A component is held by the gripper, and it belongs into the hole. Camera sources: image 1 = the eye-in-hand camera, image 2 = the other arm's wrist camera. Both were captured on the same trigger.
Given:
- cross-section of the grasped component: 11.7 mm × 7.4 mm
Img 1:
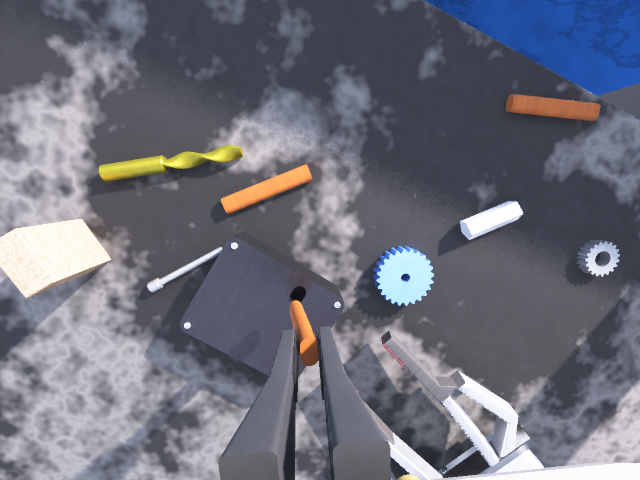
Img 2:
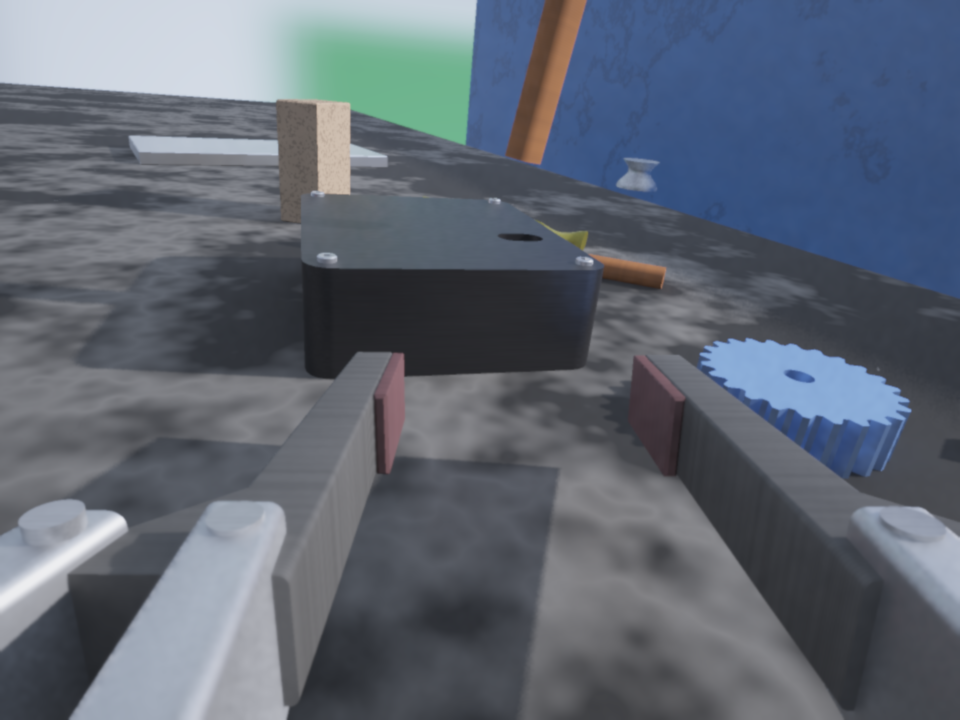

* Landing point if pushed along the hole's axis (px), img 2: (513, 237)
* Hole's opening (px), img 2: (520, 237)
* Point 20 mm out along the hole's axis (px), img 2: (528, 164)
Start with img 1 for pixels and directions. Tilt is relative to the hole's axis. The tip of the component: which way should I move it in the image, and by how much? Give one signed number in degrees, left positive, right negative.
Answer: -5°
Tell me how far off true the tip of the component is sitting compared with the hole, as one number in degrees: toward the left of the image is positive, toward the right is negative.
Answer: 5°
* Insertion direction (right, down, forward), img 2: [-0.08, 0.91, 0.40]
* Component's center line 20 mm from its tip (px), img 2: (544, 81)
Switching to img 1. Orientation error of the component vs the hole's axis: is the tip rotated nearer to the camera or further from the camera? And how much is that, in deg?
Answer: Further, 8°
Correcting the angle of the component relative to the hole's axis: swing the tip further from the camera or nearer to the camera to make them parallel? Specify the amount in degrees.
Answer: Nearer, 8°
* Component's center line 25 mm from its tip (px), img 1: (300, 322)
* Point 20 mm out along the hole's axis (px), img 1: (297, 306)
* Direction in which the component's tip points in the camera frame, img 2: [-0.24, 0.90, 0.37]
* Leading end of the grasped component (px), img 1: (295, 310)
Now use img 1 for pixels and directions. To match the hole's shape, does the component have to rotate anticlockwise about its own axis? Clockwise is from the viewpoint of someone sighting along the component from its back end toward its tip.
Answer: No
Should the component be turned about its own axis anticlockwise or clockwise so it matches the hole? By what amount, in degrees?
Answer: Clockwise, 35°
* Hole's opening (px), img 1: (297, 295)
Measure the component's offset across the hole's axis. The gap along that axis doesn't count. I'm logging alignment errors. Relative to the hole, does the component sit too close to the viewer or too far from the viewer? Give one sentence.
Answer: It sits too far from the viewer.
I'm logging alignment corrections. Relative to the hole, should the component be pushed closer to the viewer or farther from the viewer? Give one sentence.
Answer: It should be pushed closer to the viewer.
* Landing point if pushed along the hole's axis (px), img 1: (296, 297)
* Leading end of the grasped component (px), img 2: (522, 159)
